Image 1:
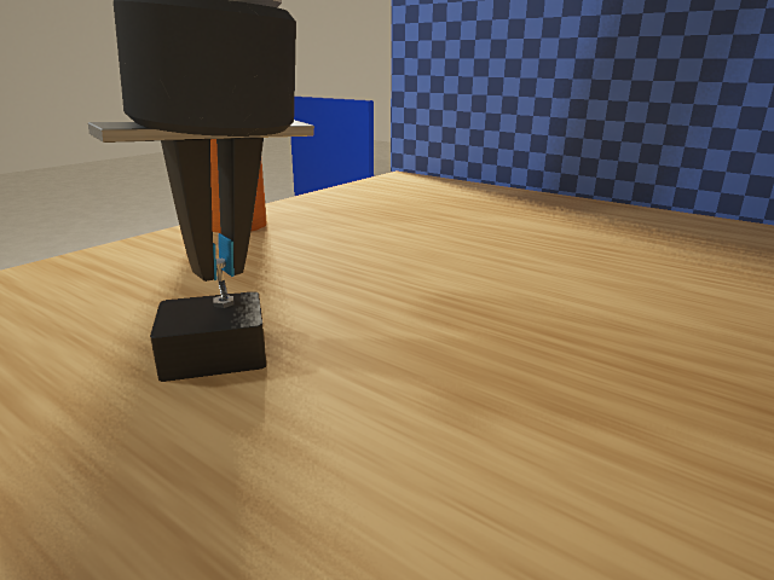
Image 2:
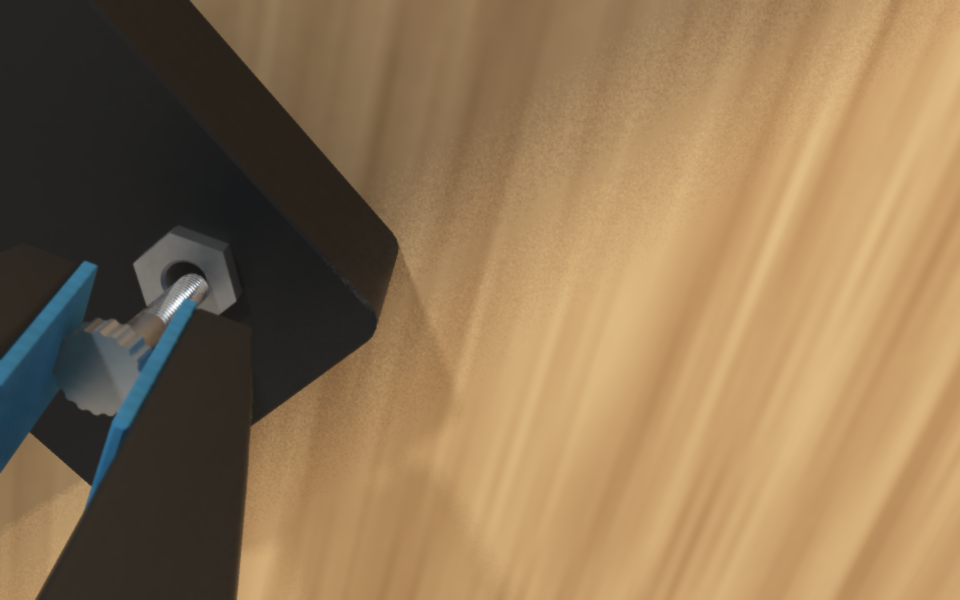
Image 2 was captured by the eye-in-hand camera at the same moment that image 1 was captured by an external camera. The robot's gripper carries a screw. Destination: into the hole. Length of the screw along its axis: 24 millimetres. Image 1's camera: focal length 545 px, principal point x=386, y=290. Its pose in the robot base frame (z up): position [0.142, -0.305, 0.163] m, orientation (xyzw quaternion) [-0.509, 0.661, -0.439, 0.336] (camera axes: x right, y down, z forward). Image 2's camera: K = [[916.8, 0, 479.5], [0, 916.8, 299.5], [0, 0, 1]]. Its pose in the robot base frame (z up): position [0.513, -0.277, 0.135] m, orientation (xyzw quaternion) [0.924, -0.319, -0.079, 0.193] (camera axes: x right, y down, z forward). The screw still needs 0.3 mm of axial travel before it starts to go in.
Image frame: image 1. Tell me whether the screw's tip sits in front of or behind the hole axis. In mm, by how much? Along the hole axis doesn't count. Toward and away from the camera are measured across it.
0.5 mm behind

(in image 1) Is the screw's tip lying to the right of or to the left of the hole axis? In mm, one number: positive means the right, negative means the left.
1.2

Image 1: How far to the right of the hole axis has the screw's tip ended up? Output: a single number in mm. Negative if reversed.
1.2

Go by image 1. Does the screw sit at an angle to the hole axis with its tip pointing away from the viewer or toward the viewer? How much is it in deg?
3 degrees away

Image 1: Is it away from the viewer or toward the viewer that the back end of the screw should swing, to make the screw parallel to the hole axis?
away

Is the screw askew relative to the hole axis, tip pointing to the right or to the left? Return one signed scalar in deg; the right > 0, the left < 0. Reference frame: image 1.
5

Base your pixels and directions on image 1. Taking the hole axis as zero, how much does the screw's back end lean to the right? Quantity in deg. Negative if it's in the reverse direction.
-5
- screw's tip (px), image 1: x=225, y=298
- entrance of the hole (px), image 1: x=223, y=299
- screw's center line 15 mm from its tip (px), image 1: x=220, y=275
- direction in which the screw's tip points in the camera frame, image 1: [0.07, 0.89, 0.46]
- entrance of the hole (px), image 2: x=185, y=282
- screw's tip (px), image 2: x=194, y=287
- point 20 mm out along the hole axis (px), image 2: x=124, y=357
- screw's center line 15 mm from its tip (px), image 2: x=138, y=337
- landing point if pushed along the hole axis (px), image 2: x=195, y=286
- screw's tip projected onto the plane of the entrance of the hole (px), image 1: x=225, y=298

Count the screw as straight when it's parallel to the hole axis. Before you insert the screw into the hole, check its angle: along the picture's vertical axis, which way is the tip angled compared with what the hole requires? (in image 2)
Down

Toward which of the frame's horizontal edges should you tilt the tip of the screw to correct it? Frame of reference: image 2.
Toward the top edge
